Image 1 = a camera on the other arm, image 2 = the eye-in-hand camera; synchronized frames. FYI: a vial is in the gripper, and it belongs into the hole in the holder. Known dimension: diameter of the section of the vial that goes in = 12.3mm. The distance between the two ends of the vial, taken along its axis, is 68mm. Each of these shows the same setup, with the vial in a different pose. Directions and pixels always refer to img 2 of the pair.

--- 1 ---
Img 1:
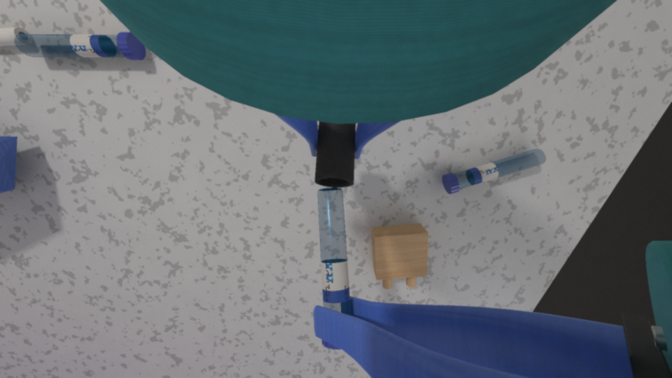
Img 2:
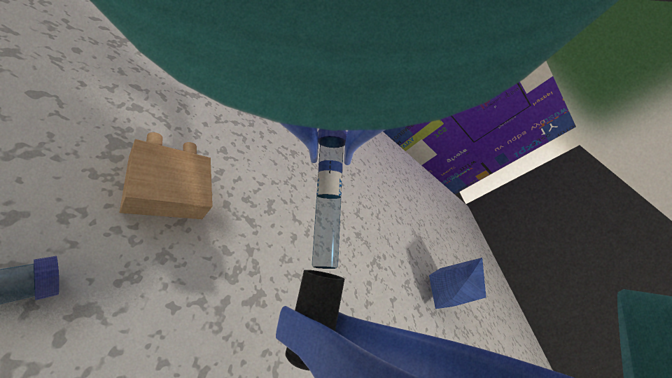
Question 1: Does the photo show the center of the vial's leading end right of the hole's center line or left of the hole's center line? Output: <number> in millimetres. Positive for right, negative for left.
-0.4
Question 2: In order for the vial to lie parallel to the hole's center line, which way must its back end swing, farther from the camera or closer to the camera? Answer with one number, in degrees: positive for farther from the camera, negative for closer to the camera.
0

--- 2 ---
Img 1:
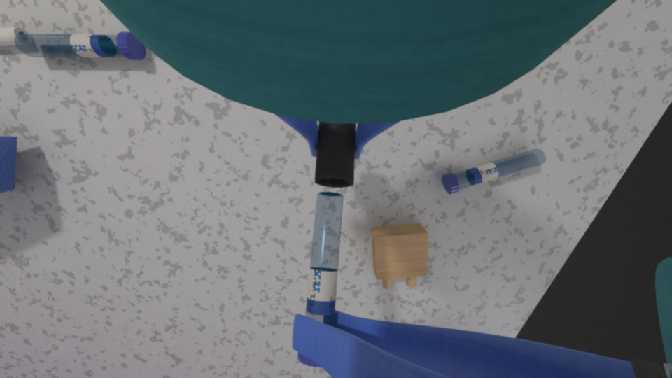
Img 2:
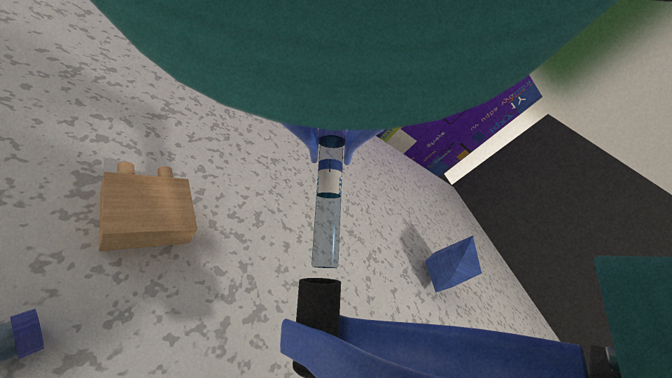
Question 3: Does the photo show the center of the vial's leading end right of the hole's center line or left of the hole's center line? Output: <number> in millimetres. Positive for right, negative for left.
1.7
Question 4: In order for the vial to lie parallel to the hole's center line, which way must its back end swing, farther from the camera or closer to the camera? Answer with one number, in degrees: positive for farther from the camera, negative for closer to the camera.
-3

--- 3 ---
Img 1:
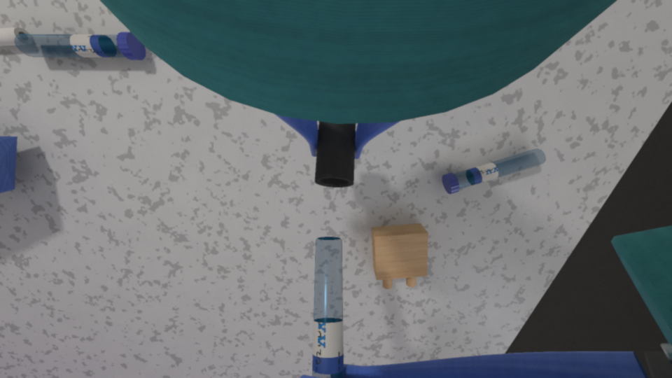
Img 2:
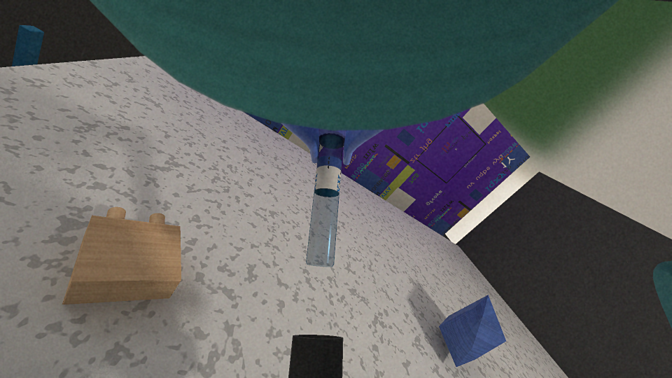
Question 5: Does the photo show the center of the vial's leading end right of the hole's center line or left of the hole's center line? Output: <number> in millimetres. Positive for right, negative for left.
-1.1
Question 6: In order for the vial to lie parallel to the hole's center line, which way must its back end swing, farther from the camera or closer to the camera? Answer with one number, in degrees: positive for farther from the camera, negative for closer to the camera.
7

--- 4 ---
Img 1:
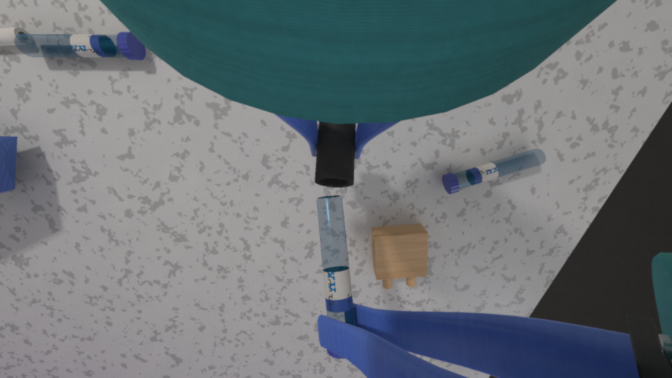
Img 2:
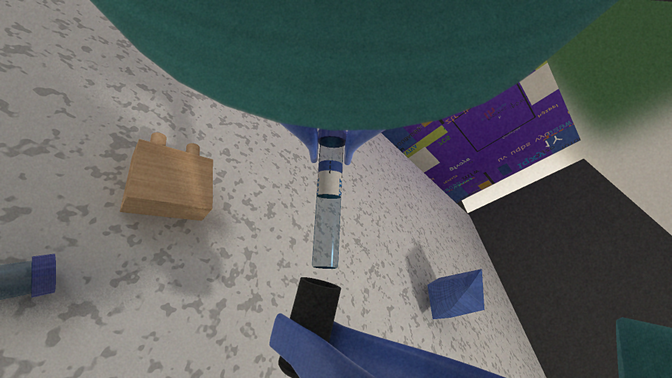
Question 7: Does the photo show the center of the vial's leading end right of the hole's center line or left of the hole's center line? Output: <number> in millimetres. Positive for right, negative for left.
0.1
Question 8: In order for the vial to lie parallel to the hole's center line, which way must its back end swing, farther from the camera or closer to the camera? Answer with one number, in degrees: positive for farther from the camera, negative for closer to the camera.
1

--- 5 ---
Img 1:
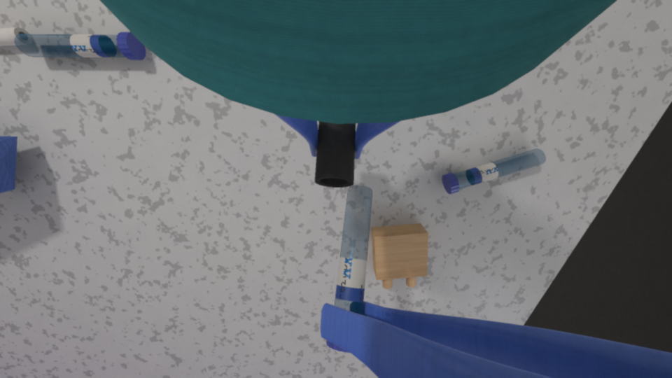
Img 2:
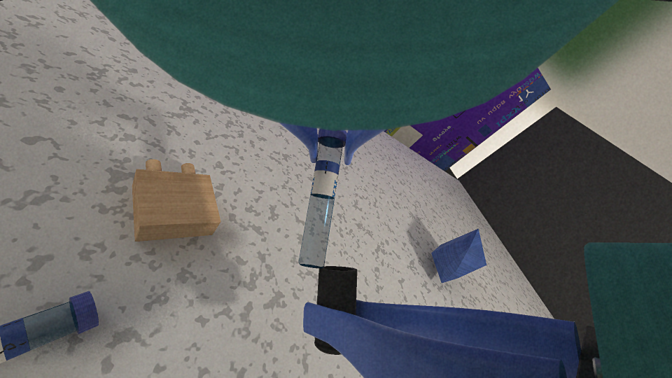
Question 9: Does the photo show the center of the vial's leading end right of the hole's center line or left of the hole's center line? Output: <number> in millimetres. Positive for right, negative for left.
-13.1
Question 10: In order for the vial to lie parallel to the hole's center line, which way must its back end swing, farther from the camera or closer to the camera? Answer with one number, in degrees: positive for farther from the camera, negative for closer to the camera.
0
